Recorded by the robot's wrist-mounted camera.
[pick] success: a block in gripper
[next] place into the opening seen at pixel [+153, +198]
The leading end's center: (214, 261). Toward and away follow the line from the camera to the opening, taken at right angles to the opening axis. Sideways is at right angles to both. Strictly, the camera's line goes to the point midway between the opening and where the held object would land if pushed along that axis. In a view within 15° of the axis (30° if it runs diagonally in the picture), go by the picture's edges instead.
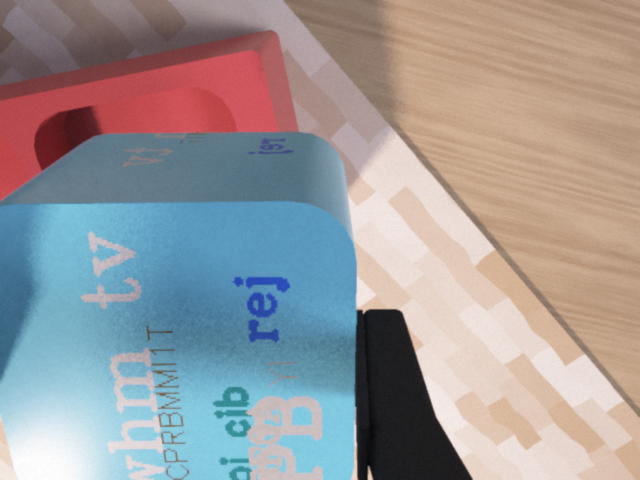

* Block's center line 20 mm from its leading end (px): (197, 308)
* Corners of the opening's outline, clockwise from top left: (21, 119), (224, 79), (273, 270), (93, 299)
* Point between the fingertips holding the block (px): (185, 333)
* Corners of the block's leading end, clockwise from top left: (61, 133), (345, 131), (344, 369), (103, 371)
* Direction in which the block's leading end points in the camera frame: [0.00, -0.39, 0.92]
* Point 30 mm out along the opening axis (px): (120, 241)
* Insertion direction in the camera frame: [0.03, -0.42, 0.91]
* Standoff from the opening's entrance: 55.7 mm
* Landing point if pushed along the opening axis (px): (250, 175)
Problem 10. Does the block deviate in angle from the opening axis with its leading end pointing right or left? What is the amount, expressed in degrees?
1 degree left
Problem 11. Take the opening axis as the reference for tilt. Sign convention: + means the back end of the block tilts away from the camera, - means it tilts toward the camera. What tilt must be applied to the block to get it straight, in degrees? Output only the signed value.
+3
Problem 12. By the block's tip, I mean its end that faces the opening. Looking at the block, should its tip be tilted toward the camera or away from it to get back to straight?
toward
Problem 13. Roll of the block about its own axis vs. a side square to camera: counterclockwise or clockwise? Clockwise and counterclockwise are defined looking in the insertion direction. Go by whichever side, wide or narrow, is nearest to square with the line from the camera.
Counterclockwise
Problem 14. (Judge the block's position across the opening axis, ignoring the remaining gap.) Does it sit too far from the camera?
No.
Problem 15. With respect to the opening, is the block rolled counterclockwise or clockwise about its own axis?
Clockwise
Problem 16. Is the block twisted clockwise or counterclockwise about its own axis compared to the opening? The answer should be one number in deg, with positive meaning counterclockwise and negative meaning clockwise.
-11
